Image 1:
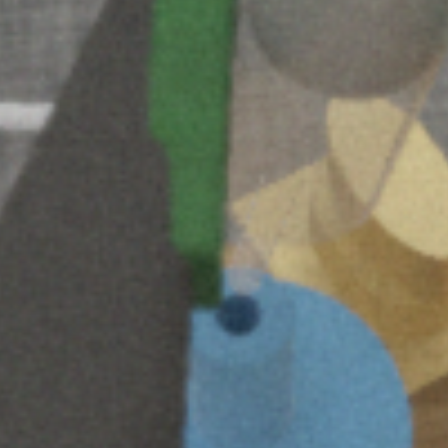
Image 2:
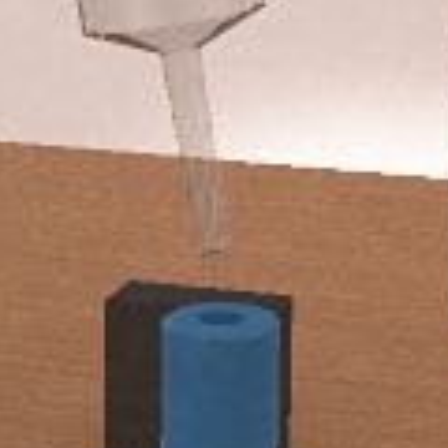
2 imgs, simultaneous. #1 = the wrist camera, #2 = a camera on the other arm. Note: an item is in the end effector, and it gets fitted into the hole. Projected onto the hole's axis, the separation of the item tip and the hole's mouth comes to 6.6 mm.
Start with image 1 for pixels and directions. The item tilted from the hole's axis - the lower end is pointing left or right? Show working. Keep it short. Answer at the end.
Lower end at x=243, y=279
30 mm back along its center line: x=306, y=113
If it were straight, that would be at x=236, y=105
The difference has a component of 70.3 px right
At about 11.42 px/mm, that's 70.3 / 11.42 = 6.2 mm
Its upper end leans asin(6.2 / 30) = 12° that way, so its lower end points left
Final answer: Left

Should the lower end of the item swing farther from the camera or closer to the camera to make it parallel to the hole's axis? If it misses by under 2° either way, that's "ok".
ok

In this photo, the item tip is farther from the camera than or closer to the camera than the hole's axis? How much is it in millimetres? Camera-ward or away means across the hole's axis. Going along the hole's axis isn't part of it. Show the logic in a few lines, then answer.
Image 1: lower end at x=243, y=279, hole at x=238, y=314
Image 2: lower end at x=214, y=252, hole at x=220, y=318
Let g be the gap along the axis, d the offset away from image 1's camera, and s the offset to the right in image 1
s ≈ 0.6 mm
In image 1 it looks 3.3 mm out along the axis: 0.48 g + 0.88 d = 3.3
In image 2 it looks 6.3 mm out along the axis: 0.96 g - 0.27 d + 0.11 s = 6.3
Solving: g = 6.5 mm, d = 0.2 mm
Final answer: Farther, 0.2 mm
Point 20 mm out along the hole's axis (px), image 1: x=233, y=209
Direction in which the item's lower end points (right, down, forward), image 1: [-0.21, 0.67, 0.71]
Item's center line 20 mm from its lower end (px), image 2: x=179, y=48
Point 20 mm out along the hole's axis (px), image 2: x=223, y=116
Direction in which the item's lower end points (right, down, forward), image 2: [0.16, 0.98, 0.12]
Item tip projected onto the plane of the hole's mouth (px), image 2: x=214, y=317
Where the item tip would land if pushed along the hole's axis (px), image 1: x=245, y=312

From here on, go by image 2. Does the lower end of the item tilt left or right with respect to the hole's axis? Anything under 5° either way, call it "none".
Right
